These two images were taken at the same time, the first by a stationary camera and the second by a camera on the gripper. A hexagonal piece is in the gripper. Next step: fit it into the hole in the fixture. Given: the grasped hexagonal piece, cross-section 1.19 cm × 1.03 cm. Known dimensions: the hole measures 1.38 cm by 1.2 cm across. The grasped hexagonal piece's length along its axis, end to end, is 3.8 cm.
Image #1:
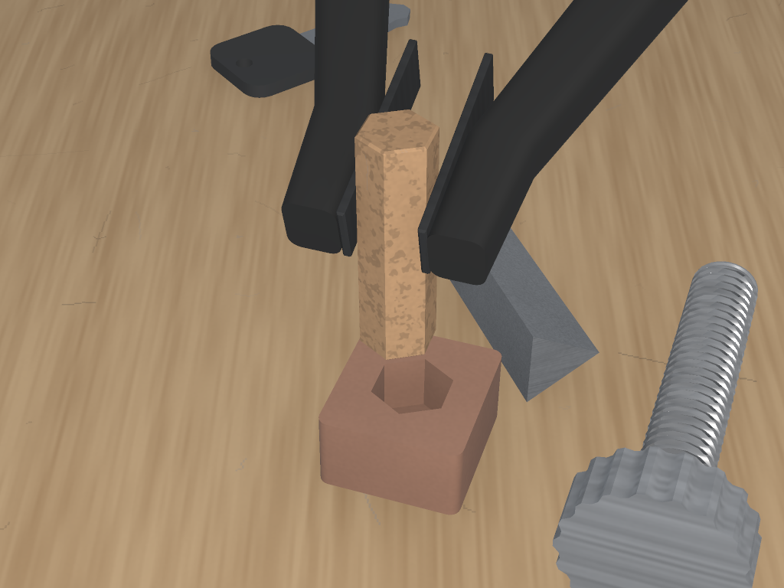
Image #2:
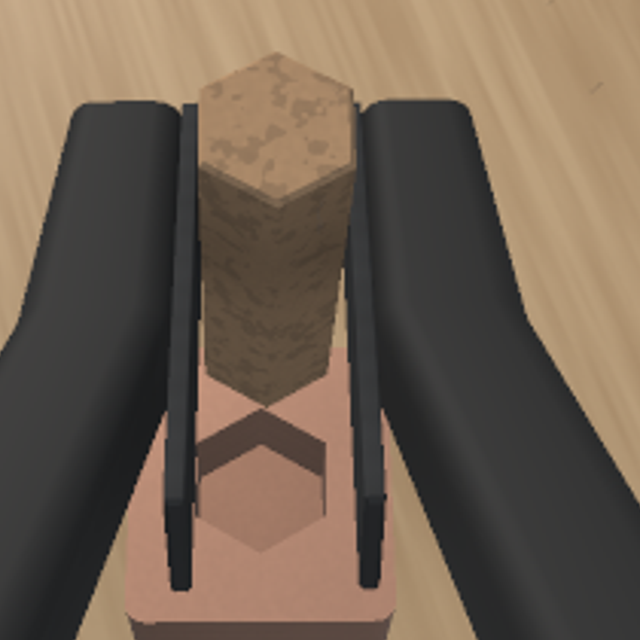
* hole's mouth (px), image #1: (412, 385)
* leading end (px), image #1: (398, 336)
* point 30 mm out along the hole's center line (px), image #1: (416, 241)
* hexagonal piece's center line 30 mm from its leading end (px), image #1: (397, 175)
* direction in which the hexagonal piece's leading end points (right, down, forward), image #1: [0.01, 0.77, 0.63]
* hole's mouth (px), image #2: (261, 478)
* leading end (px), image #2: (266, 343)
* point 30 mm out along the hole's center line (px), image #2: (260, 355)
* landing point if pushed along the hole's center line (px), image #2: (265, 409)
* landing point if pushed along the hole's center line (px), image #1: (396, 412)
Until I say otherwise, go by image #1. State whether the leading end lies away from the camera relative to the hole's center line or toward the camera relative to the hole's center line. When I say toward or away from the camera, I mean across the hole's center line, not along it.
toward
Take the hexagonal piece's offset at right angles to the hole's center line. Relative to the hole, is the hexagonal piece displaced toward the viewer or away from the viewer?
Toward the viewer
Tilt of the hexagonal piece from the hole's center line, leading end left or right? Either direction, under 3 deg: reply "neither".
neither
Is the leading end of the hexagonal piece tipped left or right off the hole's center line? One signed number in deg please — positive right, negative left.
1
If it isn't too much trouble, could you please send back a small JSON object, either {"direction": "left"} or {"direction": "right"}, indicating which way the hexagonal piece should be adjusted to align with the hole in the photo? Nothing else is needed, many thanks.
{"direction": "right"}
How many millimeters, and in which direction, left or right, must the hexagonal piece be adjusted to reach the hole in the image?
2 mm, right
